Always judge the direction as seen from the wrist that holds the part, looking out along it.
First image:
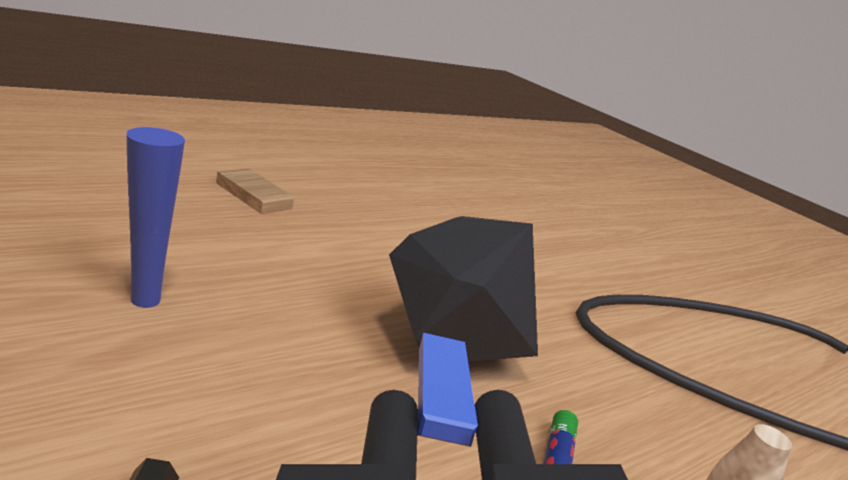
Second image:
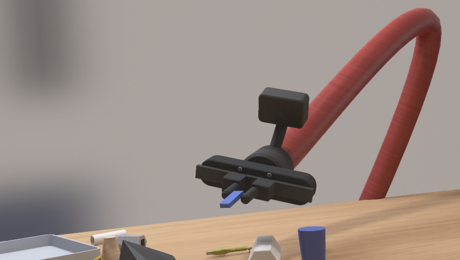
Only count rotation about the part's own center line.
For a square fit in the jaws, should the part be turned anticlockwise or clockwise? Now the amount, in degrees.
anticlockwise, 14°
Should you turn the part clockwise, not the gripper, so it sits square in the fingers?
no
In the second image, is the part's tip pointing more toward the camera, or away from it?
toward
